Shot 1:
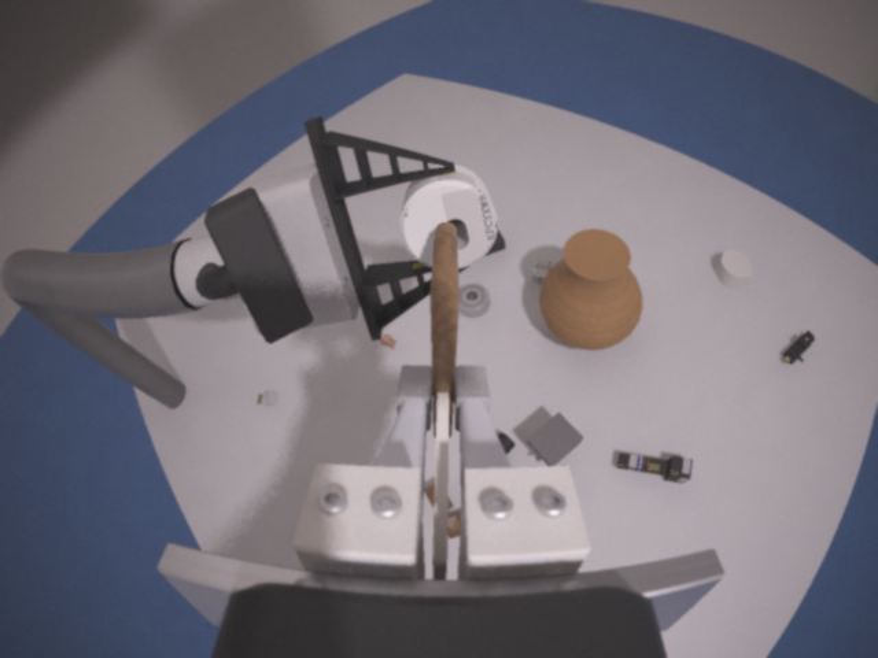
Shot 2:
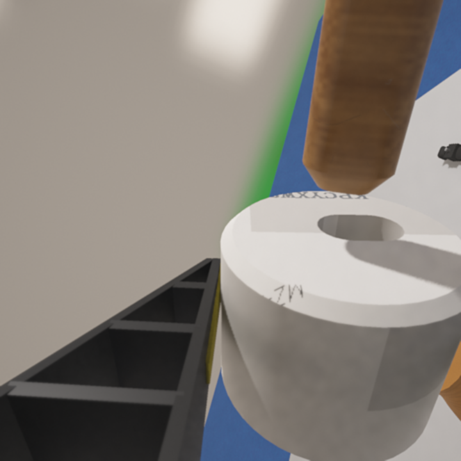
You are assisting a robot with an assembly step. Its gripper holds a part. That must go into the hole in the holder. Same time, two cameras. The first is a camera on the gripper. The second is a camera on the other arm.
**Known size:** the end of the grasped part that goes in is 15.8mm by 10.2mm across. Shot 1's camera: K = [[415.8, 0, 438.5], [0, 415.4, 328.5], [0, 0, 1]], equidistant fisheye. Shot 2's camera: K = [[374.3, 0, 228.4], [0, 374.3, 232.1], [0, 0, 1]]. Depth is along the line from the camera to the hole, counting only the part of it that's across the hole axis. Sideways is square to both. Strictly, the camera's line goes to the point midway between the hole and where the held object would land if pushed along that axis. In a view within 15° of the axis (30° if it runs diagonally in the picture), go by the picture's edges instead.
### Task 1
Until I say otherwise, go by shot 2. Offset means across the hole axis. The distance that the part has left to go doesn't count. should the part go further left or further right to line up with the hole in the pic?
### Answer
further right
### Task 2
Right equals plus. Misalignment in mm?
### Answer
-4.3 mm
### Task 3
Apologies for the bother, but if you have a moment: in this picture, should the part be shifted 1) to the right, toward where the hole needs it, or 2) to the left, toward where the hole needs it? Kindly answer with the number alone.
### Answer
1
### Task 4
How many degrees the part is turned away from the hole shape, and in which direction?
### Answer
13° clockwise
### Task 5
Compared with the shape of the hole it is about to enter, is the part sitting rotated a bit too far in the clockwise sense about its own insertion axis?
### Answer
Yes
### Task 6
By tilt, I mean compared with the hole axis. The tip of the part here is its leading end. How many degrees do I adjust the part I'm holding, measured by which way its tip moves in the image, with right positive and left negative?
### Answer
2°
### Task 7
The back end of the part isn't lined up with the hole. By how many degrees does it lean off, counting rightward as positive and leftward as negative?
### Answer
+2°
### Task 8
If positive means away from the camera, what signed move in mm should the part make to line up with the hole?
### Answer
+6.0 mm
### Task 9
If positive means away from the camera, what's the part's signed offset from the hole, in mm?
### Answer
-6.0 mm
